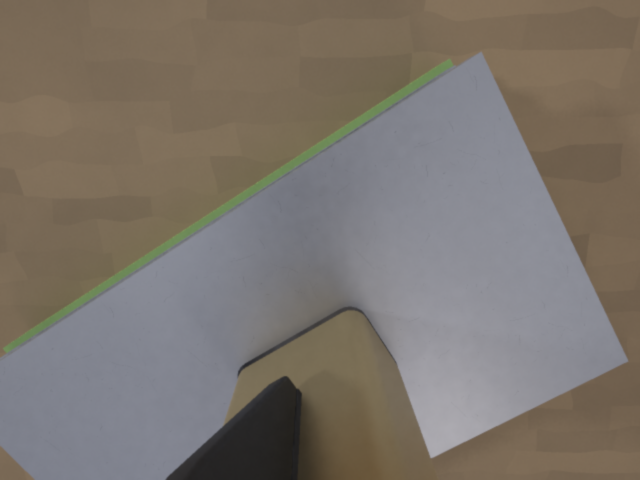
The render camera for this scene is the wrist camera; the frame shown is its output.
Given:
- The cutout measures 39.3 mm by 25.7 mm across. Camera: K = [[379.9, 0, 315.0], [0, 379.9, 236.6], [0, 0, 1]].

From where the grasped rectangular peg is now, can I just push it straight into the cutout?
Yes. It's lined up and straight, so guide it straight in.
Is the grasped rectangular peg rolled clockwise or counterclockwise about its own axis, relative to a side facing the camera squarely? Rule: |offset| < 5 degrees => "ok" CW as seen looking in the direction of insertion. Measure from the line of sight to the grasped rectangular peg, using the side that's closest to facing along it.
counterclockwise
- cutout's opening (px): [317, 373]
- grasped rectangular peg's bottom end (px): [318, 376]
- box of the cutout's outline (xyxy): [230, 299, 404, 439]
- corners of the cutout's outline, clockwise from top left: [230, 371], [355, 299], [404, 374], [282, 439]
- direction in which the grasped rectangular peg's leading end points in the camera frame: [0.00, -0.25, 0.97]
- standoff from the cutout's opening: 2 mm
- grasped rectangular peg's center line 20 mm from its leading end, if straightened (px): [319, 434]
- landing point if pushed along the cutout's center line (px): [318, 372]
